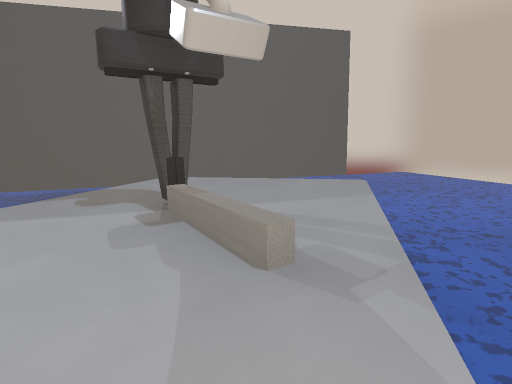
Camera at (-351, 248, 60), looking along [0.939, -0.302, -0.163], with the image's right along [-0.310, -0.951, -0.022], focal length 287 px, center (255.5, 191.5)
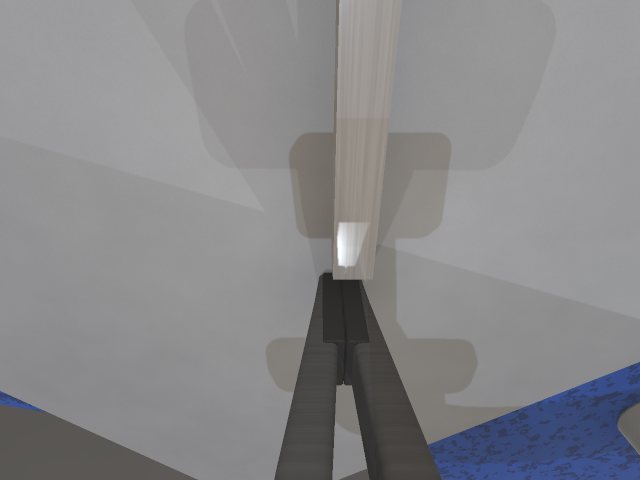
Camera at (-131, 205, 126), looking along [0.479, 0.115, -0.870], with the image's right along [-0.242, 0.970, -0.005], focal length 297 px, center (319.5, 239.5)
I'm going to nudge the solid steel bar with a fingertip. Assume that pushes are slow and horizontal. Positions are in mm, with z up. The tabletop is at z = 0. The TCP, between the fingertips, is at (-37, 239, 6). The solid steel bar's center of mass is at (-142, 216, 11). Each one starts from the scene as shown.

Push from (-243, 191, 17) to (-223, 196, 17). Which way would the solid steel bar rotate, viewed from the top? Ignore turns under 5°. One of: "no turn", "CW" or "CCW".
no turn

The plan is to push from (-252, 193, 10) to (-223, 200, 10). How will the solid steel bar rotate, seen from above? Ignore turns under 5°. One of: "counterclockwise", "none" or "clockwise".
none

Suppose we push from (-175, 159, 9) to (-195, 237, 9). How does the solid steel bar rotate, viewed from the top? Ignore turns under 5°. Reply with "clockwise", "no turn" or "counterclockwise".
clockwise

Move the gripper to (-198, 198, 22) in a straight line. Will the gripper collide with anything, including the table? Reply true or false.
true

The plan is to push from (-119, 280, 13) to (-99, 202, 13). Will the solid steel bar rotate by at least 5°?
Yes.

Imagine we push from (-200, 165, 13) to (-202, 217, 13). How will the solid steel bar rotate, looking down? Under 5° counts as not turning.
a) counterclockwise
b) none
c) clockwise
c

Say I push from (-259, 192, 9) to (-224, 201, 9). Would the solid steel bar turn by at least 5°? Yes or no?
No

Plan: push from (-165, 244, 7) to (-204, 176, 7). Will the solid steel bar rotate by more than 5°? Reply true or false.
true

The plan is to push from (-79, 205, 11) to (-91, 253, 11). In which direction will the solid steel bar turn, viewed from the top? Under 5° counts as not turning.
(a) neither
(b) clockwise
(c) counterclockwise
c

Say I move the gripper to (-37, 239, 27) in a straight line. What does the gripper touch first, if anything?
Nothing
